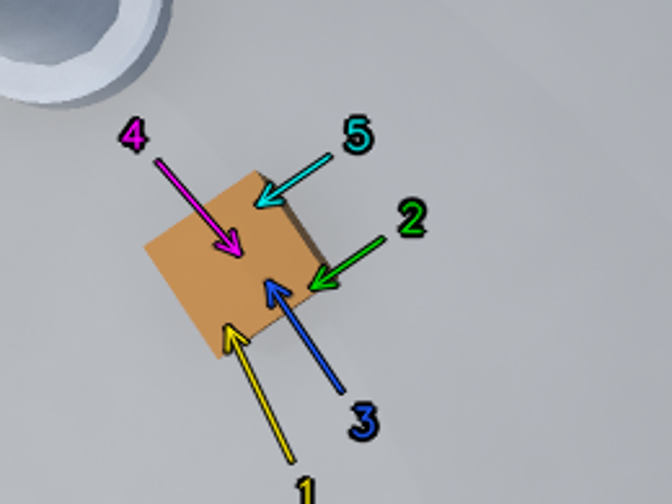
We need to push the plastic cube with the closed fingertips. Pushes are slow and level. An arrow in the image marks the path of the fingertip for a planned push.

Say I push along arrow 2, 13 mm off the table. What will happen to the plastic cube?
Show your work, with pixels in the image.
The push goes from (382, 239) to (312, 287).
In the image, it goes mostly left.
The center of mass is at (247, 263).
The push's line passes below the center of mass.
Pushing left, below the center of mass, turns it clockwise.
Answer: It slides, and turns clockwise by about 35° (seen from above).
